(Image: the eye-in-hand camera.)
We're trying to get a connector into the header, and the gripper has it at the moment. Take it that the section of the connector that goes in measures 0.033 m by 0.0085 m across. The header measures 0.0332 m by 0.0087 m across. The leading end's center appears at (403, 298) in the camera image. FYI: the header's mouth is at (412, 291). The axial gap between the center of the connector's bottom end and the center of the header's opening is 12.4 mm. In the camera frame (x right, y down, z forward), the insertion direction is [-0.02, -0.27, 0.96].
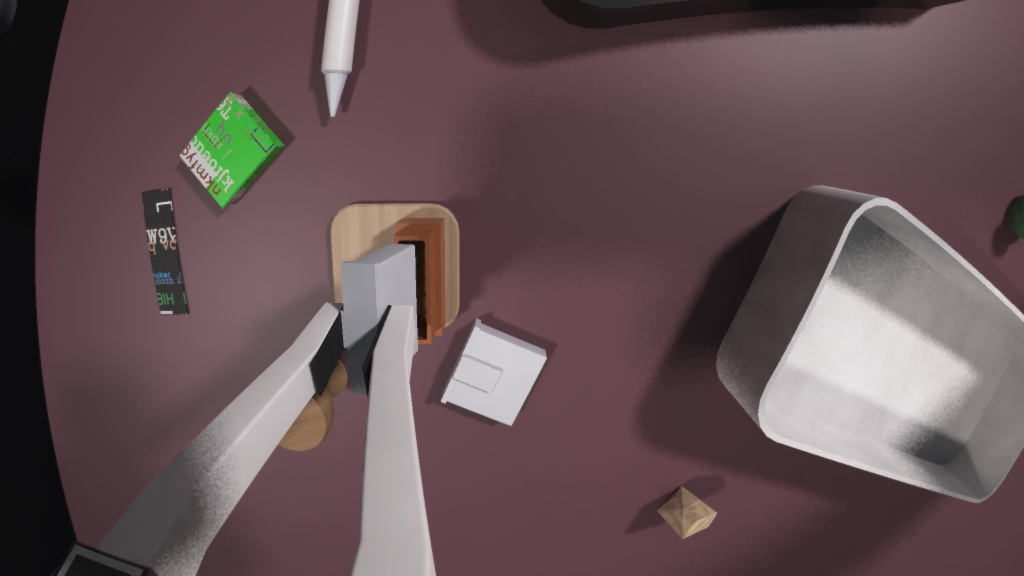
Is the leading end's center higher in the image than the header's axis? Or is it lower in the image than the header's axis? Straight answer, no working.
Higher
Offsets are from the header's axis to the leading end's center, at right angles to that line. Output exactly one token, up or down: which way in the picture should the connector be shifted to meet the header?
down
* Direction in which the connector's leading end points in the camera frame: [0.15, -0.26, 0.95]
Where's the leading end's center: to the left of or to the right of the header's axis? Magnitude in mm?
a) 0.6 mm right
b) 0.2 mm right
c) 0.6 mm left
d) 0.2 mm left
c
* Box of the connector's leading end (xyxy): [388, 243, 418, 351]
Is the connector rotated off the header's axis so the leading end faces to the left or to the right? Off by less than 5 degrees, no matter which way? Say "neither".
Right
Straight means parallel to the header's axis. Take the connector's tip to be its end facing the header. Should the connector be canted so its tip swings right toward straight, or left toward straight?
Left
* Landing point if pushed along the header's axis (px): (410, 287)
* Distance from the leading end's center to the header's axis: 1.5 mm
